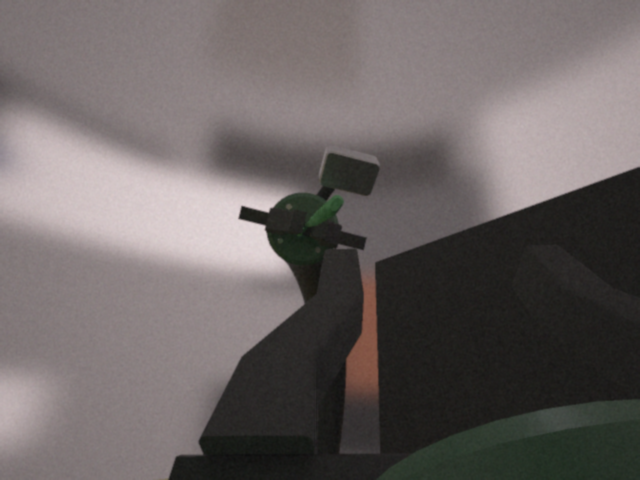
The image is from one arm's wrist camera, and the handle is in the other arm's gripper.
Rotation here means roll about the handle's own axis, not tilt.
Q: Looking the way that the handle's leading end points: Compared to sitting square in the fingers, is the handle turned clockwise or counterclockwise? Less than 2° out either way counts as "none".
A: counterclockwise

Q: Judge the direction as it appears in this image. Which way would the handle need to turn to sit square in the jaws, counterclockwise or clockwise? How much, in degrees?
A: 23.4° counterclockwise

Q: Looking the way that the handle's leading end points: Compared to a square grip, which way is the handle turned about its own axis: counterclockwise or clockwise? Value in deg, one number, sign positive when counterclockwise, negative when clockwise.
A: 23.4

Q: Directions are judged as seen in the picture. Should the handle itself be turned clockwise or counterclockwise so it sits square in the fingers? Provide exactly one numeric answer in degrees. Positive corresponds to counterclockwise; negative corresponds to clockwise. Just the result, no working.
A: 23.4

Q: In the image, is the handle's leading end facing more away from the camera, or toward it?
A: toward
